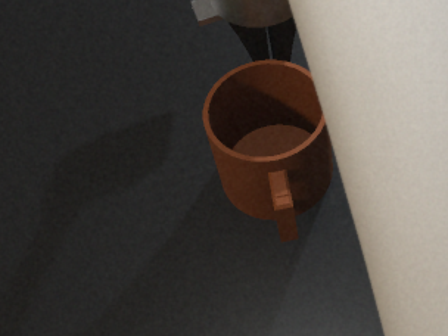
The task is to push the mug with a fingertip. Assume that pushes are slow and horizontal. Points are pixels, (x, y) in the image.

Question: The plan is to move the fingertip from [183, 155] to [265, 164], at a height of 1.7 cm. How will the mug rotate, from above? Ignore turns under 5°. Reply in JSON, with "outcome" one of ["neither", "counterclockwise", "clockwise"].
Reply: {"outcome": "neither"}
